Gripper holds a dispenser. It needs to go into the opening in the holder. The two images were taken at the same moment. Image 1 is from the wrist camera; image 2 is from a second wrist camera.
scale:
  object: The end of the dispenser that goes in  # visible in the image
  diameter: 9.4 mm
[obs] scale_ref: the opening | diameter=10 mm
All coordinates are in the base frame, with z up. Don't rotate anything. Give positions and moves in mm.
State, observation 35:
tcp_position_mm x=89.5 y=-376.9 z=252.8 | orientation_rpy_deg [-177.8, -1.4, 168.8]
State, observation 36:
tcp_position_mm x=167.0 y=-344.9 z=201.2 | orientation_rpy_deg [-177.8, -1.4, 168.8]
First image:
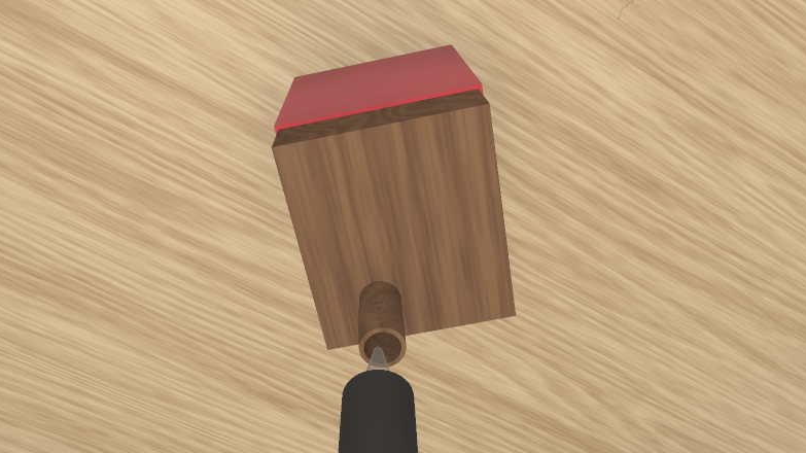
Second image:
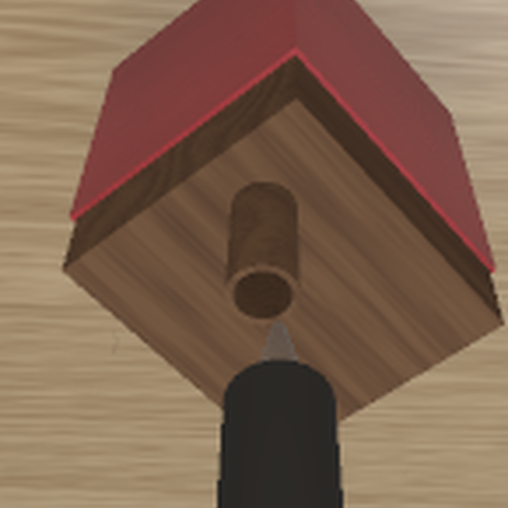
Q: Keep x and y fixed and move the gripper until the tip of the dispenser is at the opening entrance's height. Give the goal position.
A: x=167.0 y=-344.9 z=195.9

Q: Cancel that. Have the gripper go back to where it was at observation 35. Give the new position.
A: x=89.5 y=-376.9 z=252.8
